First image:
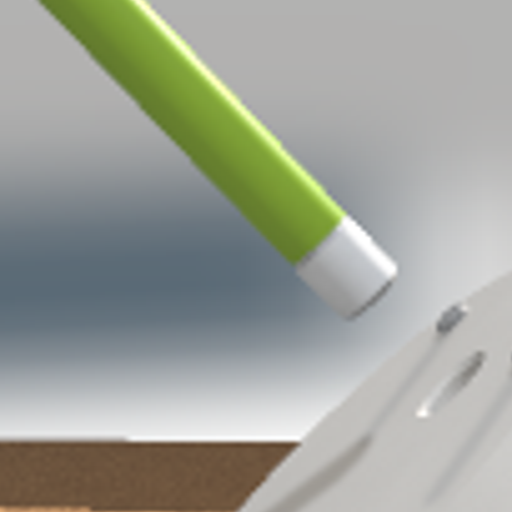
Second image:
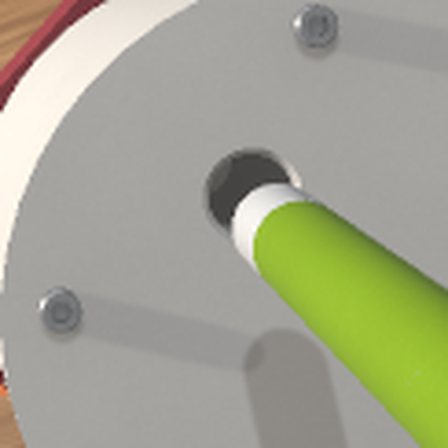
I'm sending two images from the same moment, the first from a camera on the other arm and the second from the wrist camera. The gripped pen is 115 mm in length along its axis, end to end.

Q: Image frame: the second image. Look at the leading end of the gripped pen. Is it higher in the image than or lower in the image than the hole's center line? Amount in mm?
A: 0.6 mm lower
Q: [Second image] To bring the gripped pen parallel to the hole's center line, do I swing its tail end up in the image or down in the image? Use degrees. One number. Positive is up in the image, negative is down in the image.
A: 1
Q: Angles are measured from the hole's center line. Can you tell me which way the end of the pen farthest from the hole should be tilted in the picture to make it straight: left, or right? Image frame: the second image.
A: Right
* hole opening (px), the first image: (451, 384)
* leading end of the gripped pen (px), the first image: (374, 298)
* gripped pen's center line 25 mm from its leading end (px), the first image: (252, 169)
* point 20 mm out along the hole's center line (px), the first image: (353, 286)
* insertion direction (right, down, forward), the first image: [0.70, 0.70, 0.15]
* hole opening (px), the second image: (252, 197)
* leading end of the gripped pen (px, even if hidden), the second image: (276, 226)
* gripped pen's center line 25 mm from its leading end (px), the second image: (338, 280)
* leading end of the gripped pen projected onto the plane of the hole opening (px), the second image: (239, 202)
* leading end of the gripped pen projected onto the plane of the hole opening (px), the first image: (454, 378)
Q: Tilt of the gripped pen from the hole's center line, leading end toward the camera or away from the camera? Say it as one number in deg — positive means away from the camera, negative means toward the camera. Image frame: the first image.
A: -3
